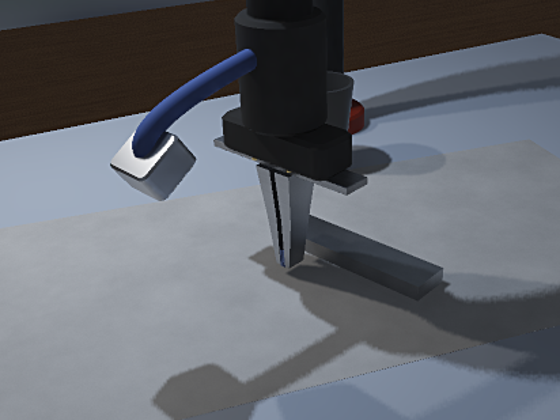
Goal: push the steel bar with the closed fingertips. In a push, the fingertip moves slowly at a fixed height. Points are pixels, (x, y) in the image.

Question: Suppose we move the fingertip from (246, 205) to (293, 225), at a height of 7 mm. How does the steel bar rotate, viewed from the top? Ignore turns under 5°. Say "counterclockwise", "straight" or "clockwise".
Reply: straight
